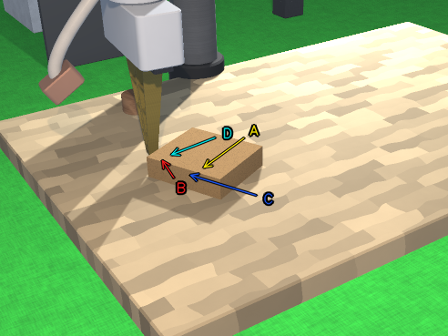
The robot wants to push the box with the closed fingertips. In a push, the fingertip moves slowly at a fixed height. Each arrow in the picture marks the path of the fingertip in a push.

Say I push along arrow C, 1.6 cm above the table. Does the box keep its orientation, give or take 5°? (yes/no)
no

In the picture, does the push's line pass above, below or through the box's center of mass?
Below it

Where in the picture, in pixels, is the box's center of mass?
(205, 161)

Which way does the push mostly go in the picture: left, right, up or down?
left
